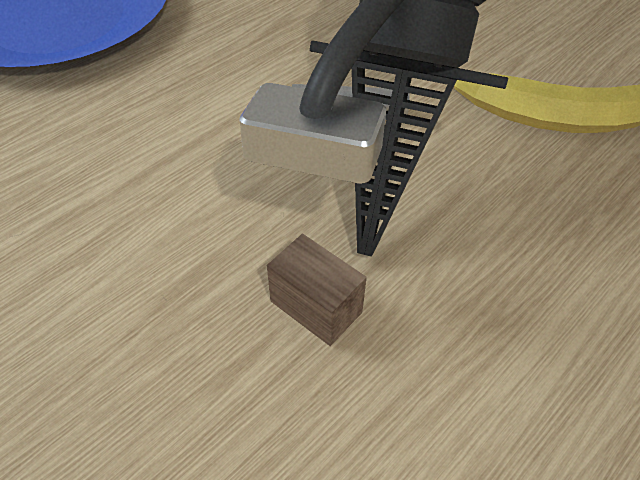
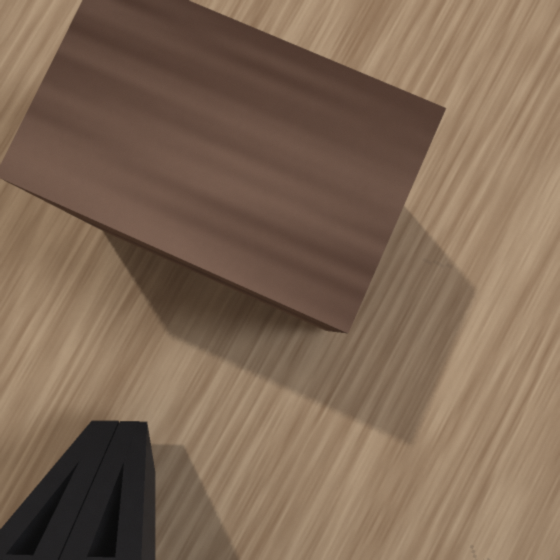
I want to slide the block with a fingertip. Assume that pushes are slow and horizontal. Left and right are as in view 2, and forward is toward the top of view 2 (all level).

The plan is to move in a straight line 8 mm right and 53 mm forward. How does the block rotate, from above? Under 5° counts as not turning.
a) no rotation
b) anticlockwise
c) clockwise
c

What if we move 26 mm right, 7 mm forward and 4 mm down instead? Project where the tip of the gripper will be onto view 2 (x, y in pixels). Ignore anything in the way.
[286, 403]
